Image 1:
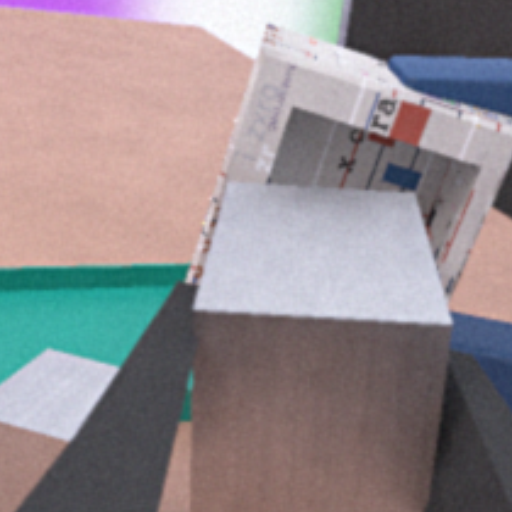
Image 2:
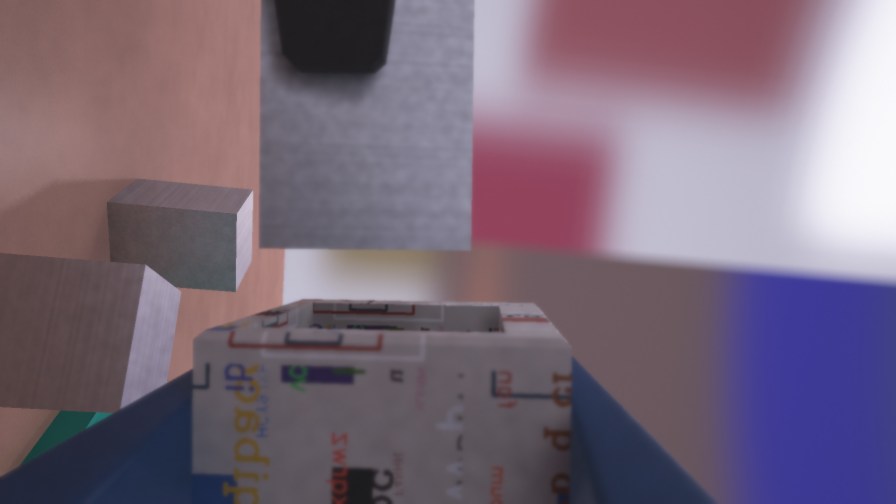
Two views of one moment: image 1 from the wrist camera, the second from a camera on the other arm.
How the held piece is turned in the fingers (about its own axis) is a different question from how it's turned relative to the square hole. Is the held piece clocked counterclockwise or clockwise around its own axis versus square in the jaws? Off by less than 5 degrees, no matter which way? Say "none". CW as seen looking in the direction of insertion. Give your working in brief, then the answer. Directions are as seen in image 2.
Across its leading end, its midline runs from (266, 247) to (450, 249)
Square in the fingers, that would run from (270, 247) to (452, 249)
So it's rolled about 12° counterclockwise
Answer: counterclockwise
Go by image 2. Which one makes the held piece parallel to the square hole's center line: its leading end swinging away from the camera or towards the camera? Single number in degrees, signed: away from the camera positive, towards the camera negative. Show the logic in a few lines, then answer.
Leading end at (360, 248)
30 mm back along its center line: (362, 89)
If it were straight, that would be at (362, 89)
The difference has a component of 0.0 px away from the camera
At about 1.23 px/mm, that's 0.0 / 1.23 = 0.0 mm
Its back end leans asin(0.0 / 30) = 0° that way
Answer: 0
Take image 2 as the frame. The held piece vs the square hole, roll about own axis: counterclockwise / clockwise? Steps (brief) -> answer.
Across its leading end, its midline runs from (266, 247) to (450, 249)
Matched to the square hole, that would run from (271, 246) to (451, 249)
So it's rolled about 15° counterclockwise
Answer: counterclockwise
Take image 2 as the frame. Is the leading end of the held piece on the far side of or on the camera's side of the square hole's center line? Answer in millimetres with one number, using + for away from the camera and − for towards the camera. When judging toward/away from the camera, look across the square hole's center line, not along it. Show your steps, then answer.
Image 2: leading end at (360, 248), square hole at (392, 315)
Image 1: leading end at (315, 271), square hole at (354, 225)
Let g be the gap along the axis, d the offset away from image 2's camera, and s the offset to the right in image 2
s ≈ -5.9 mm
In image 2 it looks 12.6 mm out along the axis: 0.99 g + 0.11 d = 12.6
In image 1 it looks -8.4 mm across the axis (right is positive): -0.96 d + 0.26 s = -8.4
Solving: g = 11.9 mm, d = 7.2 mm
Answer: 7.2
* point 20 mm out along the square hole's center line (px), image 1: (359, 268)
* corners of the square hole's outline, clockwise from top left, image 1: (292, 105), (482, 167), (411, 333), (233, 280)
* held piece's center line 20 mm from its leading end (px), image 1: (315, 323)
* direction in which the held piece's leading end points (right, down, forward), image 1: [0.00, -0.36, 0.93]
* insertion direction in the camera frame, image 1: [0.00, -0.36, 0.93]
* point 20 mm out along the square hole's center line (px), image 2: (393, 203)
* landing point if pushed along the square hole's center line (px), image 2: (360, 310)
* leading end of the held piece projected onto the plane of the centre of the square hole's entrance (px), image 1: (315, 246)
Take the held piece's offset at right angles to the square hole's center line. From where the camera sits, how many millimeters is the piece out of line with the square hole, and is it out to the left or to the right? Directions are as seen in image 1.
8.2 mm, to the left
